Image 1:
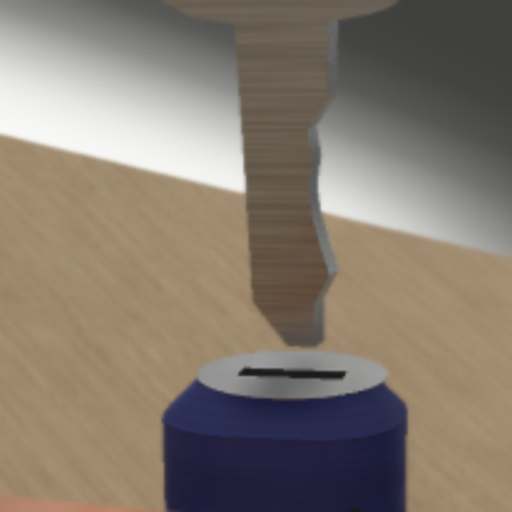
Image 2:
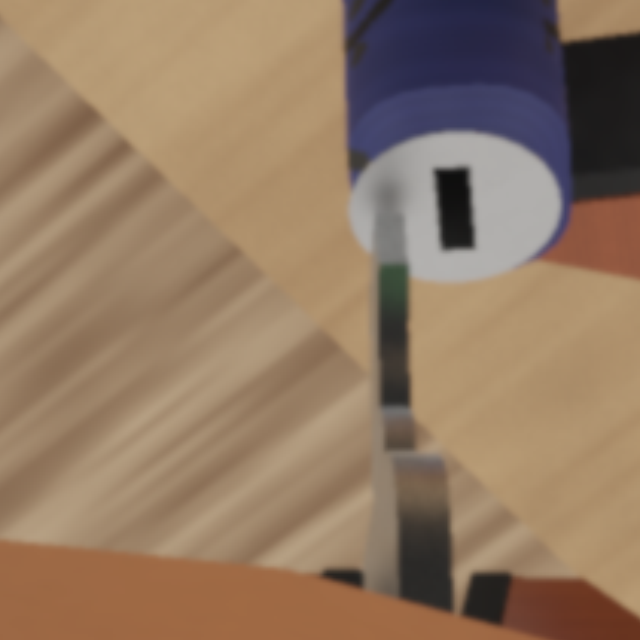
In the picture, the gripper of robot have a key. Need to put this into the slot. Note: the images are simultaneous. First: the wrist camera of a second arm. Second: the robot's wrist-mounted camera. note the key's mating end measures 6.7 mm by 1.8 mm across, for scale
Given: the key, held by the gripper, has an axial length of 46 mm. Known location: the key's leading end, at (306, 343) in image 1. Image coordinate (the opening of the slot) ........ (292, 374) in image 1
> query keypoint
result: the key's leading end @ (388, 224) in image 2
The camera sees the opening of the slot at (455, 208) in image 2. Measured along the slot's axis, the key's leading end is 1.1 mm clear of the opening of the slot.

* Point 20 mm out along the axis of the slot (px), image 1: (288, 67)
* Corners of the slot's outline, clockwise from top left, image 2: (432, 167), (470, 165), (476, 248), (440, 250)
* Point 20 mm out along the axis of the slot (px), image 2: (469, 470)
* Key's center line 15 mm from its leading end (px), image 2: (393, 427)
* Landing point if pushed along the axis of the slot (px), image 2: (387, 210)
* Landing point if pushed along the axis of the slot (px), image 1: (306, 359)
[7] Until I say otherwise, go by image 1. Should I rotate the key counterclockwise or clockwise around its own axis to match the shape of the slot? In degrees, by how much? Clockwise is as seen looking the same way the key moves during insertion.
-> Counterclockwise, 10.2 degrees
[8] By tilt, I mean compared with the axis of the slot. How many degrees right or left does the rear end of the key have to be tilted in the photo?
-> 2.7° right.
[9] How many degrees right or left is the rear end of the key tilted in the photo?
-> 2.7° left.
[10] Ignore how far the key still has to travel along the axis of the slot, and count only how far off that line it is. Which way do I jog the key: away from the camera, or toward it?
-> toward
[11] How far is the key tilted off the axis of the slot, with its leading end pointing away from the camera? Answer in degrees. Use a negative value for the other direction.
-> -1.4
